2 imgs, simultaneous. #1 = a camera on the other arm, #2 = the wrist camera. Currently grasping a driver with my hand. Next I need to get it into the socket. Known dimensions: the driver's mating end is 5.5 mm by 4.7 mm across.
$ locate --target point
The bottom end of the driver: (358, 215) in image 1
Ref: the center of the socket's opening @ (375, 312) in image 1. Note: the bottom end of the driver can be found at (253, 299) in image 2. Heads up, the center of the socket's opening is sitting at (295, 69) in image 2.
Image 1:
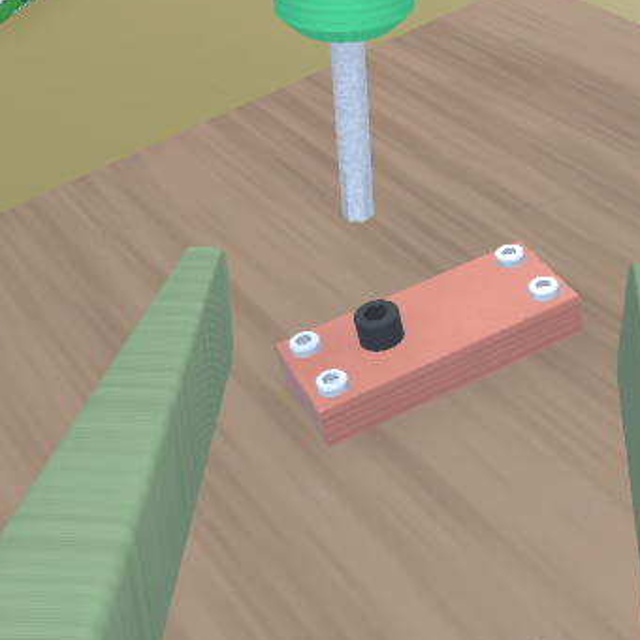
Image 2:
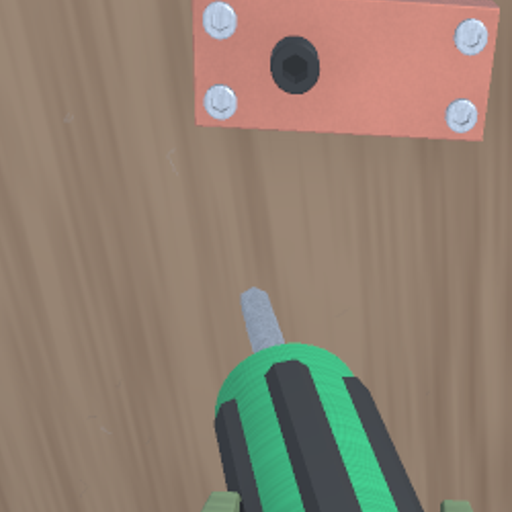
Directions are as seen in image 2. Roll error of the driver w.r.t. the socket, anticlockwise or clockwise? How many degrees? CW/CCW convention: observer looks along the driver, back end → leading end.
anticlockwise, 2 deg
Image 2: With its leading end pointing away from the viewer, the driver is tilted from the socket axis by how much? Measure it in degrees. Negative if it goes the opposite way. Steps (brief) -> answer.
If it were straight, the driver would be seen about 24° from end-on
It's seen about 26° from end-on
Its back end leans 26 - 24 = 2° away from the viewer, so its leading end points toward the viewer
Answer: -2
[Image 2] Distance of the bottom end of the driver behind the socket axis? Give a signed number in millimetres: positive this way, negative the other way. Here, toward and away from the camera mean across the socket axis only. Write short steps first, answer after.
Image 2: leading end at (253, 299), socket at (295, 69)
Image 1: leading end at (358, 215), socket at (375, 312)
Let g be the gap along the axis, d the offset away from image 2's camera, and s the offset to the right in image 2
s ≈ -8.4 mm
In image 2 it looks 37.8 mm out along the axis: 0.22 g + 0.97 d + 0.09 s = 37.8
In image 1 it looks 17.1 mm out along the axis: 0.8 g - 0.57 d + 0.18 s = 17.1
Solving: g = 44.4 mm, d = 29.7 mm
Answer: 29.7
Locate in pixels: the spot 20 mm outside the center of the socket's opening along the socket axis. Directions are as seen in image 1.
(357, 236)
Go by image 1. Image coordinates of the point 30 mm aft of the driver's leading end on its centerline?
(347, 55)
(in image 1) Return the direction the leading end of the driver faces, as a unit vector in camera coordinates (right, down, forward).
[0.01, 0.85, 0.53]
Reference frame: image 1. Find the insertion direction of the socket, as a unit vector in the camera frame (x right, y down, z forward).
[0.15, 0.80, 0.58]
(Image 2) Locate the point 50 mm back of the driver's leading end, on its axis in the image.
(302, 450)
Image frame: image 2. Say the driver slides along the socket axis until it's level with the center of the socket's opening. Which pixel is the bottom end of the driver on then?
(256, 214)
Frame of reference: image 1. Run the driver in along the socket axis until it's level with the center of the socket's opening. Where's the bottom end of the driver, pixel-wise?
(403, 404)
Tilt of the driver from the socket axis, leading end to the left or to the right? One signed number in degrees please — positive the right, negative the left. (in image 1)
-8
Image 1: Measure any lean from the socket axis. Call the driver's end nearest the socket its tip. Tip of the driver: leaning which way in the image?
Left
